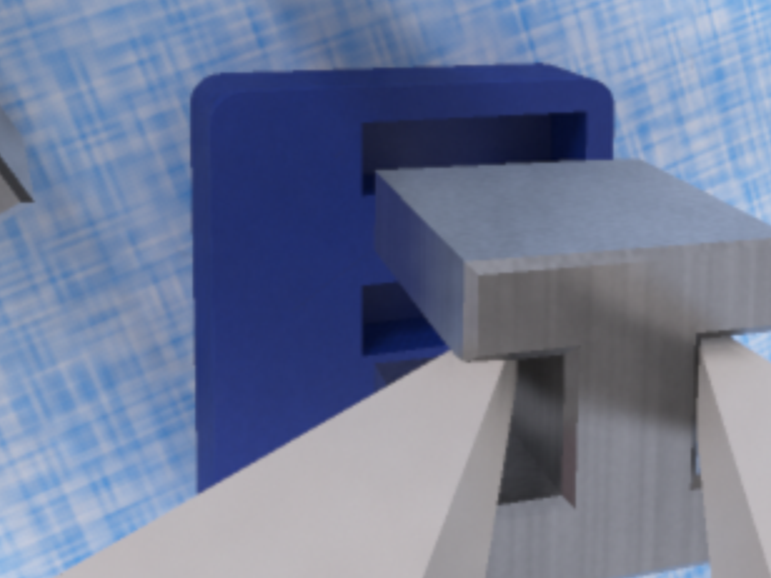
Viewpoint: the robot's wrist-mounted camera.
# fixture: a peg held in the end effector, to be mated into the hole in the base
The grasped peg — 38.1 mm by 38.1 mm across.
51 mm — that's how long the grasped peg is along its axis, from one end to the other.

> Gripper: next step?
Tilt the peg's tail end 4° right, pivoting on its leading end. Shift the peg 7.8 mm right. Then slide it straight in.
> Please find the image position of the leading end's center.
(507, 293)
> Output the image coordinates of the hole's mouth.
(478, 230)
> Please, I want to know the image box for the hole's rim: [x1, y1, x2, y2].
[361, 112, 586, 353]
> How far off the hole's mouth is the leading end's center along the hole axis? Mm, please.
36.8 mm
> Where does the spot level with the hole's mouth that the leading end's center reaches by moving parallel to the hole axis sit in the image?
(432, 233)
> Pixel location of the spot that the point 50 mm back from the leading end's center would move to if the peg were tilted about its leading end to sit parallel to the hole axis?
(660, 413)
